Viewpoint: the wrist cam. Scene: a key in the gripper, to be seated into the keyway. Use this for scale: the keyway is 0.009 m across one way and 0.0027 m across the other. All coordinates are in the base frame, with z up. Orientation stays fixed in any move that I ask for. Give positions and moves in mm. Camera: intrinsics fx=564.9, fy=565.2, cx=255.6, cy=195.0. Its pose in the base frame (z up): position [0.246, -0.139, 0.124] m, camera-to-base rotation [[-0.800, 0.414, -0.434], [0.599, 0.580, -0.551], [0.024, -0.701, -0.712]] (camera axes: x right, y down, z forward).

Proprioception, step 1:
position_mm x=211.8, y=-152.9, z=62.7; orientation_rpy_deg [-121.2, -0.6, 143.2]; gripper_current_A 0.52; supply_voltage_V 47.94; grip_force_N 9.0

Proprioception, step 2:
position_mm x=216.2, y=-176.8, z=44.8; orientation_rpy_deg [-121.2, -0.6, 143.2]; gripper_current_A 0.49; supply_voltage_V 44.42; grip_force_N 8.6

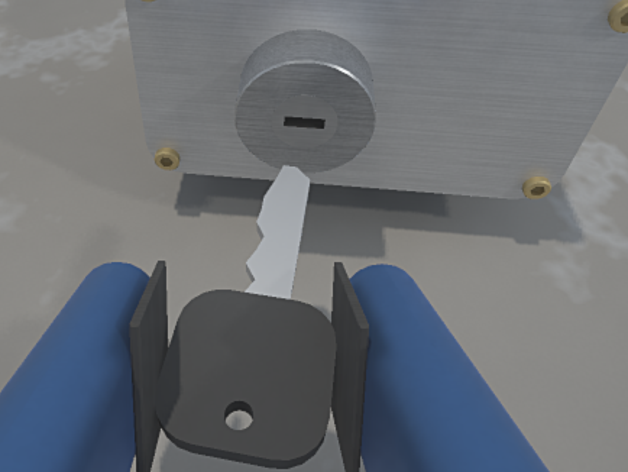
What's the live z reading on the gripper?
44.8 mm
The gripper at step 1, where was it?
x=211.8, y=-152.9, z=62.7
